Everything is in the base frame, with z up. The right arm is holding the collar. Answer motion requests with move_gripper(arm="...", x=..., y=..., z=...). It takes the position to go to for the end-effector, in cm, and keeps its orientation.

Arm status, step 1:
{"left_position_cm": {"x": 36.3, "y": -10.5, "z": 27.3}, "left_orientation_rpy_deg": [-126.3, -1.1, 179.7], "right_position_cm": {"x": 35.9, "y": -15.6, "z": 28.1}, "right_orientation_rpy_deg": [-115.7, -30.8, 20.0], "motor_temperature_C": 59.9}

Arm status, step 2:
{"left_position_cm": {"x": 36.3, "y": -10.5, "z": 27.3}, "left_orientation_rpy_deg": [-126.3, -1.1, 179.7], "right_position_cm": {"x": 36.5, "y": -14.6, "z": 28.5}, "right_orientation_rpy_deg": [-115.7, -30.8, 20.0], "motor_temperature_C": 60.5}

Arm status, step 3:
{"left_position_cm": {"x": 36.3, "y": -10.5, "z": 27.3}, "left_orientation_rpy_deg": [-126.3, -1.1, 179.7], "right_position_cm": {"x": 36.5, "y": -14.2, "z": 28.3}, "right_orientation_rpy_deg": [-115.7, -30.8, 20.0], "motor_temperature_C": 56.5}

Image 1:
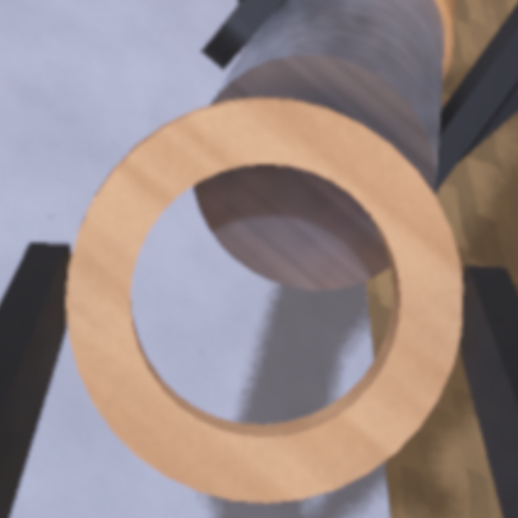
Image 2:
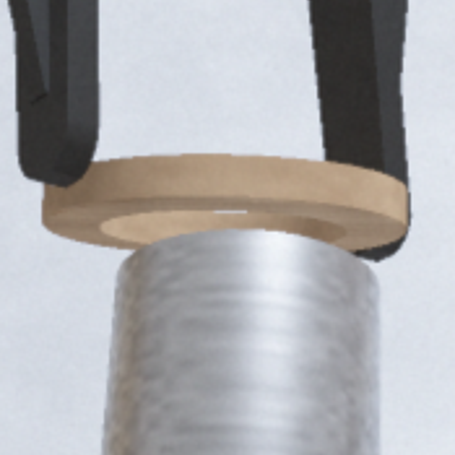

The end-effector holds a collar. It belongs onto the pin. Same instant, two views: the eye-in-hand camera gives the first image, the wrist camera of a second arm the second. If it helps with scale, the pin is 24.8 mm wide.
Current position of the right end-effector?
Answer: {"x": 36.5, "y": -14.2, "z": 28.3}
